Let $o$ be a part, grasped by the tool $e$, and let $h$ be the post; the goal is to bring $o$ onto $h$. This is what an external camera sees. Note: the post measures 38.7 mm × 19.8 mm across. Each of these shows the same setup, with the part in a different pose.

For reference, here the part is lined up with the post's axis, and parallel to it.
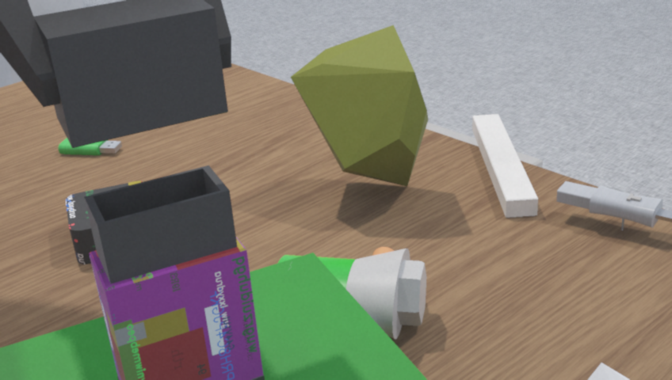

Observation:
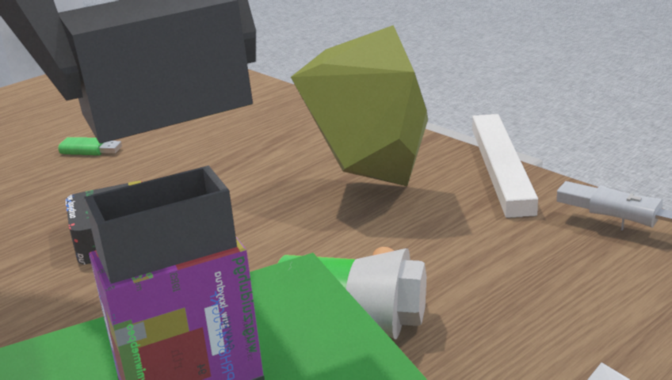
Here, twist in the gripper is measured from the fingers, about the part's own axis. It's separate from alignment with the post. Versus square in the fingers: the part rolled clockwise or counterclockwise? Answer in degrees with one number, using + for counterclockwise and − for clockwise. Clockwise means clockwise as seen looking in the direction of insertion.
1.1

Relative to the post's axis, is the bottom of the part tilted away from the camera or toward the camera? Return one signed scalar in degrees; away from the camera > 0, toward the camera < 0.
0.3

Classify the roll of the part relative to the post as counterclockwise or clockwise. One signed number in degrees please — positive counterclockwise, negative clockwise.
-0.1

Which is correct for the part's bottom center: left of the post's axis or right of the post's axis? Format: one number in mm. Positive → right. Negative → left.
7.1

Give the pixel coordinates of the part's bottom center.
[166, 109]

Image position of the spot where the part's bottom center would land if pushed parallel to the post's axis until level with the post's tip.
[180, 191]

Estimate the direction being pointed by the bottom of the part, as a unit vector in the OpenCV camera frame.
[0.09, 0.88, 0.47]

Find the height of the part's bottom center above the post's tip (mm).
26.0
